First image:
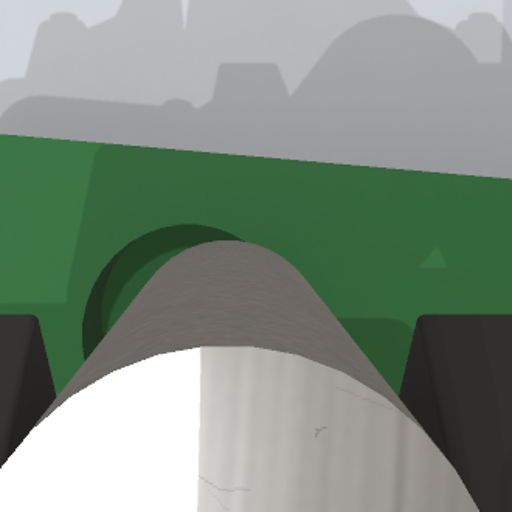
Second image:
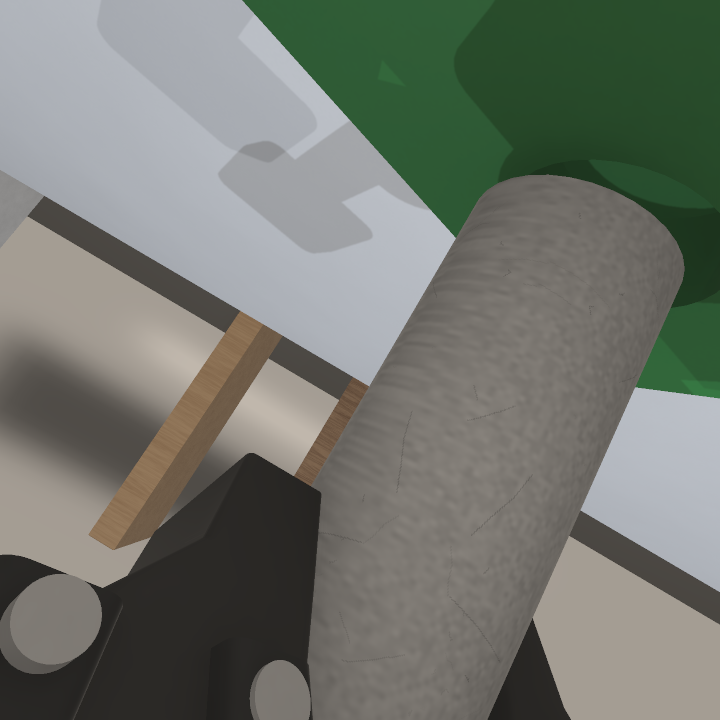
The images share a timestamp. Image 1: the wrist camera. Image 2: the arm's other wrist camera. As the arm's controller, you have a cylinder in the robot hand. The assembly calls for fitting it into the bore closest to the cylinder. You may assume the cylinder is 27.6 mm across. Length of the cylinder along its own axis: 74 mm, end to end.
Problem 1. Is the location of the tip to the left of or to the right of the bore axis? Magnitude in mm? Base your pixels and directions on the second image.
4.2 mm left
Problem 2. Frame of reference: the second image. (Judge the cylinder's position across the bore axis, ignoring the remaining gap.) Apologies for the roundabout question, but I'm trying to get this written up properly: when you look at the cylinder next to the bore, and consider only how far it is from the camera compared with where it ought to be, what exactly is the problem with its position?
It's too close to the camera
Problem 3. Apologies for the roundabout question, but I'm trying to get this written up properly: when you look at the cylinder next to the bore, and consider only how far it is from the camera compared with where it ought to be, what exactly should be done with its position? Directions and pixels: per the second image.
Move it farther from the camera
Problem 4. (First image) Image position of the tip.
(227, 342)
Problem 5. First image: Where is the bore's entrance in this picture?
(187, 332)
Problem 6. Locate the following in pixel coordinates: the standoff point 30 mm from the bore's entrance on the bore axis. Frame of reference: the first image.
(174, 383)
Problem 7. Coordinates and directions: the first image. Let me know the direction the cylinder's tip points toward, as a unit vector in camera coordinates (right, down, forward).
[0.00, 0.16, 0.99]
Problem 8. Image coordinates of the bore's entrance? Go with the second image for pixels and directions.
(608, 243)
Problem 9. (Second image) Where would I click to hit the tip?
(568, 252)
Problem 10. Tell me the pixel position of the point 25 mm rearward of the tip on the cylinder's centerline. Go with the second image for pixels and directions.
(484, 414)
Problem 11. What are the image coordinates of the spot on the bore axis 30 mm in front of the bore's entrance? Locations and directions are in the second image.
(516, 428)
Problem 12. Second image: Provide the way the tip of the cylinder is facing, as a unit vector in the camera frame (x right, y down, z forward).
[0.50, -0.83, 0.23]
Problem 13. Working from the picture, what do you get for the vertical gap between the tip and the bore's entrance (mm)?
6.2
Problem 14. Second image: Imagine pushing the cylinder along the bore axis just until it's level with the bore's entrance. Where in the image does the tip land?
(586, 216)
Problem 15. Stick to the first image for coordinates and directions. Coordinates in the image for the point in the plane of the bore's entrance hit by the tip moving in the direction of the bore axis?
(227, 334)
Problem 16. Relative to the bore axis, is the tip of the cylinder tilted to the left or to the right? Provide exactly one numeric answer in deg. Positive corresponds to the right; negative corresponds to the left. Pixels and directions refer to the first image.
0
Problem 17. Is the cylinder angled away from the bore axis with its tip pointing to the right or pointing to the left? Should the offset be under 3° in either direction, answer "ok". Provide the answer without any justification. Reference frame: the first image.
ok
